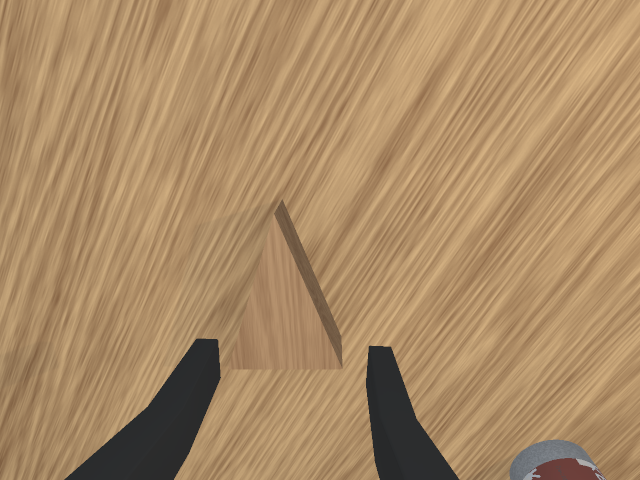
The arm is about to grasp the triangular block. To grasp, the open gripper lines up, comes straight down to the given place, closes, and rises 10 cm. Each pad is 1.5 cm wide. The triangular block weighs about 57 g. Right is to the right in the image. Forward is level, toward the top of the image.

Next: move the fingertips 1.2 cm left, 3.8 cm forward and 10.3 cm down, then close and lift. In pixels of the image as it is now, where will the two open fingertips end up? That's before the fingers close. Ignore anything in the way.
[245, 182] and [332, 185]

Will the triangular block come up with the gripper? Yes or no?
No
